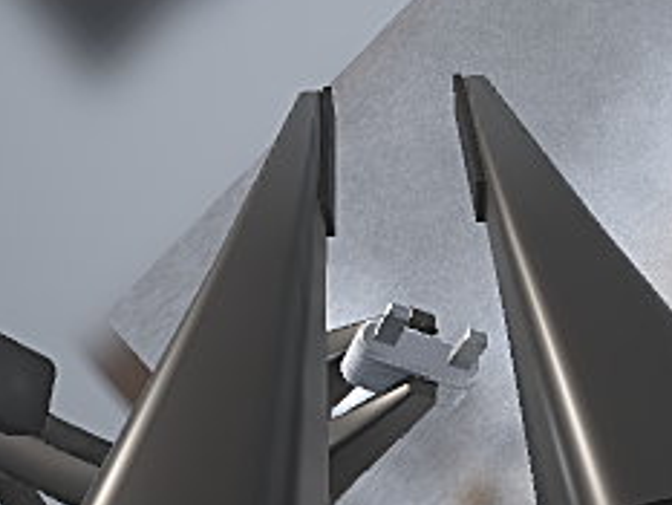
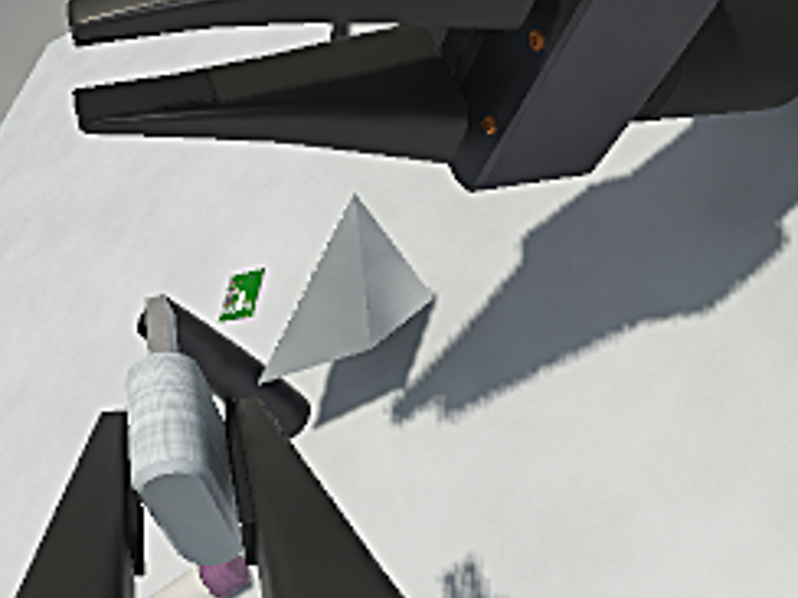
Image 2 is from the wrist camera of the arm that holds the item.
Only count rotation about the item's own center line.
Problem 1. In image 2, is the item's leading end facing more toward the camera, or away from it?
Away

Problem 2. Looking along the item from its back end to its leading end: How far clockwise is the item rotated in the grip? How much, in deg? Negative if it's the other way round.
-13
